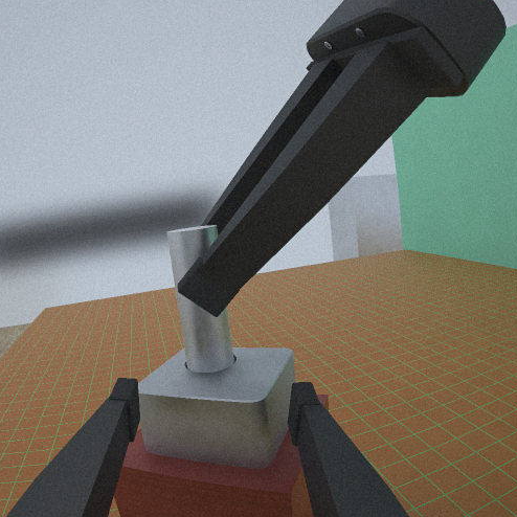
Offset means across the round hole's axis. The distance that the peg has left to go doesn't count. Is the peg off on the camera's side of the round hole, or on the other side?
the camera's side
